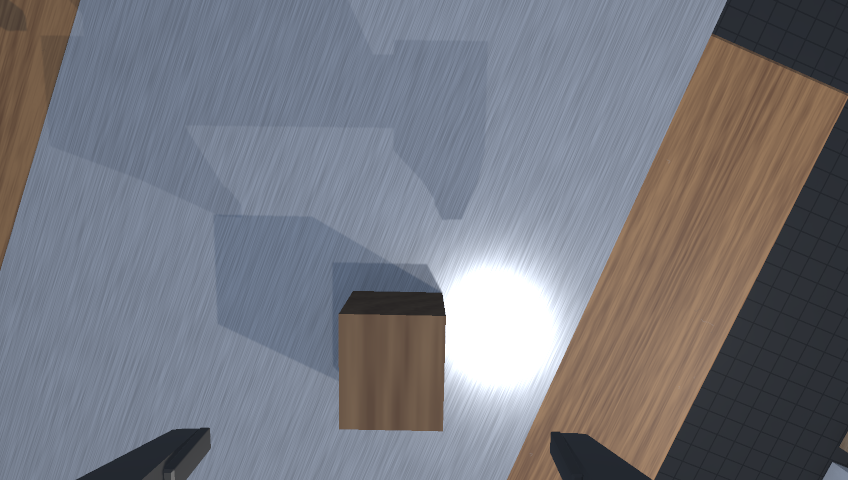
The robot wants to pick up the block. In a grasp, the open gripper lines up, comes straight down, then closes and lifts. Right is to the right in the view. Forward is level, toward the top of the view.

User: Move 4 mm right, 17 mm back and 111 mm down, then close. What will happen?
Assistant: It's held firmly, and lifts cleanly.

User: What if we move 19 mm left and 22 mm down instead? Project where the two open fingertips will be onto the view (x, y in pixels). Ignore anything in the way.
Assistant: [179, 397] and [465, 400]

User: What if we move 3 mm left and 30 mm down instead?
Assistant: [243, 385] and [514, 388]

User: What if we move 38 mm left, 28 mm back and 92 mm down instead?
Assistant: [219, 386] and [407, 388]

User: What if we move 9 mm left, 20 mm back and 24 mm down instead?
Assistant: [220, 456] and [497, 459]

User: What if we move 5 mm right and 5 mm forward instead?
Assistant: [231, 419] and [571, 423]

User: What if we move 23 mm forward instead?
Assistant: [205, 346] and [553, 350]
